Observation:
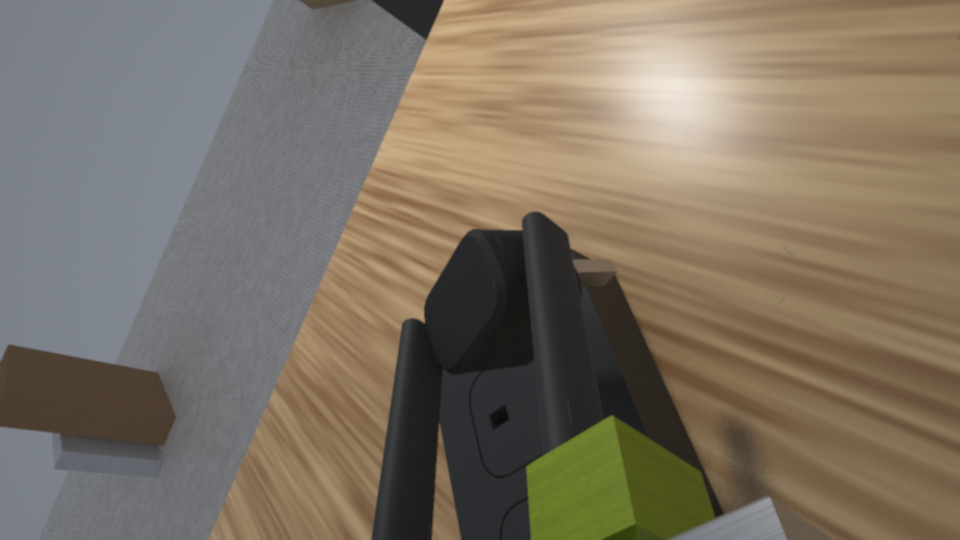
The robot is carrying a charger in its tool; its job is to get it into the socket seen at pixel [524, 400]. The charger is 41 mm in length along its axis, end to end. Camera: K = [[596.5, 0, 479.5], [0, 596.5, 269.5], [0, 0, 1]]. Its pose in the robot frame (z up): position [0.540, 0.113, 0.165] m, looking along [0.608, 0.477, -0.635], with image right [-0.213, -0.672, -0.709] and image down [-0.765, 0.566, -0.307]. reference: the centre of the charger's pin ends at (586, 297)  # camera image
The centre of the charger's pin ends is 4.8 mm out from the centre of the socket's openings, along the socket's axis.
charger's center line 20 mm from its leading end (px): (528, 300)
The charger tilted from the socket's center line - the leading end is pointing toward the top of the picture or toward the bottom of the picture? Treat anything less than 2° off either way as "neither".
up
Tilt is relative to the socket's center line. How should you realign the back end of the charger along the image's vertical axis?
Tilt it up
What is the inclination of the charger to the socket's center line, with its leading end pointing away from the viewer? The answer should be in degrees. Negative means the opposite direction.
-6.7
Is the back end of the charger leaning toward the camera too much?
No
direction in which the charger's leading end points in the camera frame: [0.84, -0.02, 0.54]
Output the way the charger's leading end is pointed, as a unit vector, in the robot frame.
[0.16, -0.32, -0.93]
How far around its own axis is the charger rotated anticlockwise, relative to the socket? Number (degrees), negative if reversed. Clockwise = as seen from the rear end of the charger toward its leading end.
+0.5
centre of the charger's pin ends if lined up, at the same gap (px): (513, 398)
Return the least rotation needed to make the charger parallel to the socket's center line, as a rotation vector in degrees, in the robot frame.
[19, 9, 0]
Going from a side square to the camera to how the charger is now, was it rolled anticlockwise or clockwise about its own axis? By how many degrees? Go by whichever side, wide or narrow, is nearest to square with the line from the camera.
34.0° anticlockwise
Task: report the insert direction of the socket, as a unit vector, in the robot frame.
[0.00, 0.00, -1.00]
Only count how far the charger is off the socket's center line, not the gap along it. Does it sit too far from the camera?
No.
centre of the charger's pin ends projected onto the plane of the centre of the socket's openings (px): (596, 302)
